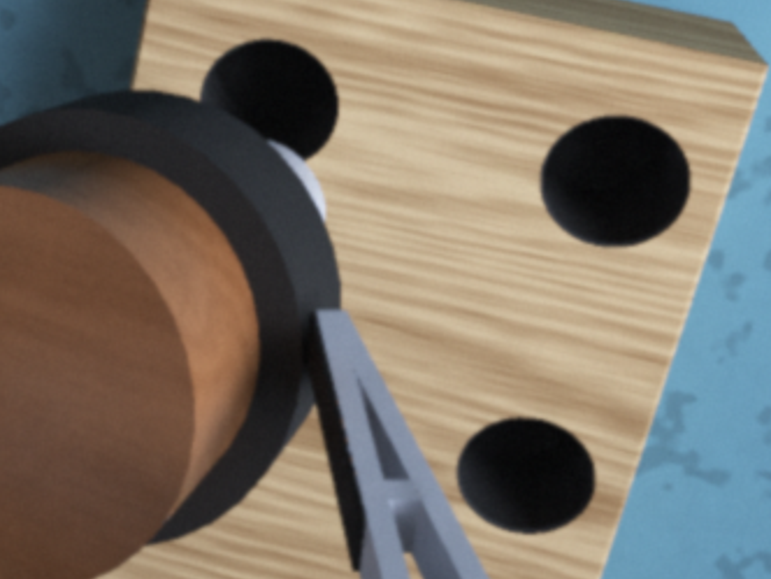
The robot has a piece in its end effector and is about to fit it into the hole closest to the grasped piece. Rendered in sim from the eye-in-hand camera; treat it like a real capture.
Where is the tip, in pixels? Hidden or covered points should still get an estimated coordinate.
(255,208)

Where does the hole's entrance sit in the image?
(268,104)

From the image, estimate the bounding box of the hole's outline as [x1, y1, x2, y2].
[203, 42, 335, 165]

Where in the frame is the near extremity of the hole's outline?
(278,43)

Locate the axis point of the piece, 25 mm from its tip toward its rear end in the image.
(205,244)

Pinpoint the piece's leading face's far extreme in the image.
(242,274)

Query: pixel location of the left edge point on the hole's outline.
(203,93)

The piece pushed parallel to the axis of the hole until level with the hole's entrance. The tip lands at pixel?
(267,133)

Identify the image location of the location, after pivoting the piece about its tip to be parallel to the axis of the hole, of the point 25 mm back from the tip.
(243,286)

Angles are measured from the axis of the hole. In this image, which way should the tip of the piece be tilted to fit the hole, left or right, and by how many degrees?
Left, 14 degrees

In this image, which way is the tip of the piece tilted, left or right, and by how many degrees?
Right, 14 degrees

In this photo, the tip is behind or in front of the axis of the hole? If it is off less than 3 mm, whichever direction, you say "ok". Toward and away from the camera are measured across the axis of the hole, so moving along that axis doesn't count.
behind

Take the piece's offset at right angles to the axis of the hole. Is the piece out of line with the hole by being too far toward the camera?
No

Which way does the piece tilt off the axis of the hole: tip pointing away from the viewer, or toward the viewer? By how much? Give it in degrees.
away, 11°

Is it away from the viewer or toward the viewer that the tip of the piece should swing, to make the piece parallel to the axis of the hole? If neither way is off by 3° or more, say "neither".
toward
